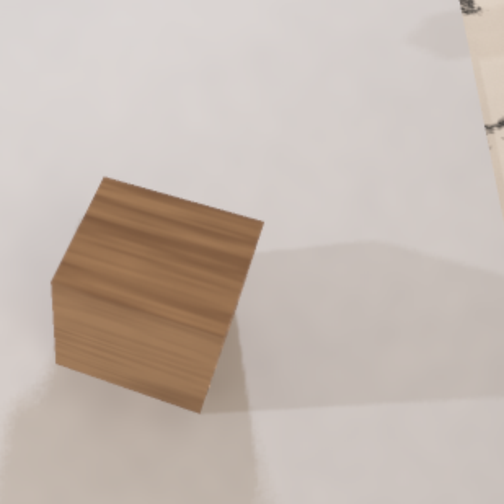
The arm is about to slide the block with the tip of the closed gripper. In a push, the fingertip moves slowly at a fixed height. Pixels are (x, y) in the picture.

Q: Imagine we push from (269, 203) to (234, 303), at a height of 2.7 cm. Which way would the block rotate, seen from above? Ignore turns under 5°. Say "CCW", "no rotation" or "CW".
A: CW
